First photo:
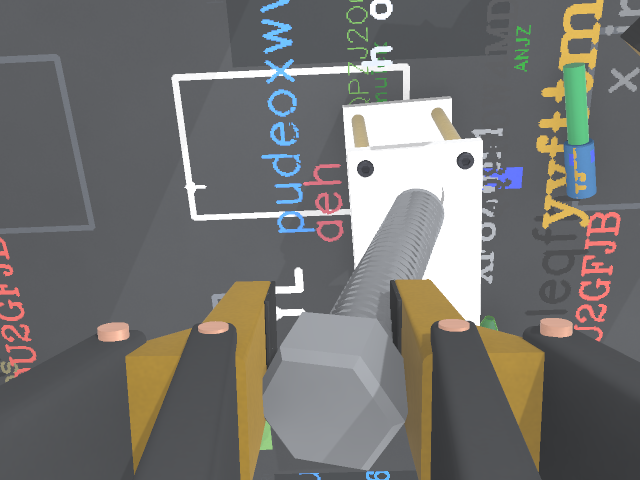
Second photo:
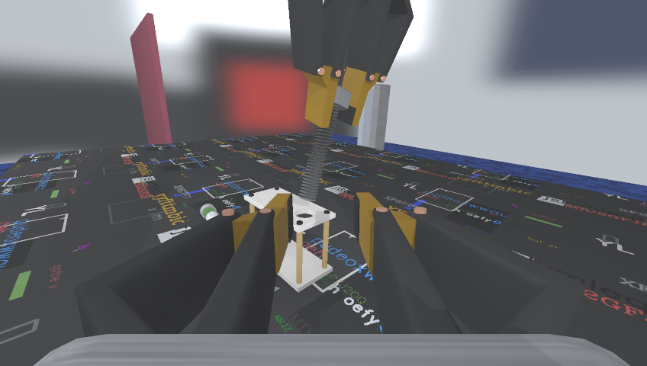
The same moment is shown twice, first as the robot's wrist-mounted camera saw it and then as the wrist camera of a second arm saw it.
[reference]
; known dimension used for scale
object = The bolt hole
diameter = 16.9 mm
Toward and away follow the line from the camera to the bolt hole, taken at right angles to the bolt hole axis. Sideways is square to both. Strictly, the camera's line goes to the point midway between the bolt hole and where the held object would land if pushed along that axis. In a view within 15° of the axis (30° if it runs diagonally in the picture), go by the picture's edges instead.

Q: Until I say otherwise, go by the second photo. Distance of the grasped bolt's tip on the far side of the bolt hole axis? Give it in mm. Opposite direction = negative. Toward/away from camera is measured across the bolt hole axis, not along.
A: 0

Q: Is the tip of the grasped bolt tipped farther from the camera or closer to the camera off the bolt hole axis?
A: closer

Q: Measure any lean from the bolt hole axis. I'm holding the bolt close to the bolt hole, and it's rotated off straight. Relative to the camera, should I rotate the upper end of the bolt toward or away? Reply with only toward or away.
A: toward

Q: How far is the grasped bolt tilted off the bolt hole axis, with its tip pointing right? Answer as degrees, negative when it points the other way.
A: -13
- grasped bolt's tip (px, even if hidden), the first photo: (418, 212)
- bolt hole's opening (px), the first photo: (417, 197)
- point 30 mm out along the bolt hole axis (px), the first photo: (430, 238)
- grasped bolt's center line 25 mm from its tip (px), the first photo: (401, 248)
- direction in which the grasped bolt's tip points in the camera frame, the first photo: [0.31, -0.41, 0.86]
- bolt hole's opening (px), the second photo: (304, 213)
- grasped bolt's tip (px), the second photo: (306, 198)
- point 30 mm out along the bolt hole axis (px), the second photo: (305, 180)
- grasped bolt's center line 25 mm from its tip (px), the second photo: (314, 170)
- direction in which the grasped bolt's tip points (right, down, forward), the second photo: [-0.25, 0.96, 0.10]
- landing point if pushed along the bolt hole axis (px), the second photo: (306, 213)
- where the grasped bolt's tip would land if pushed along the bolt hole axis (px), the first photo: (413, 195)
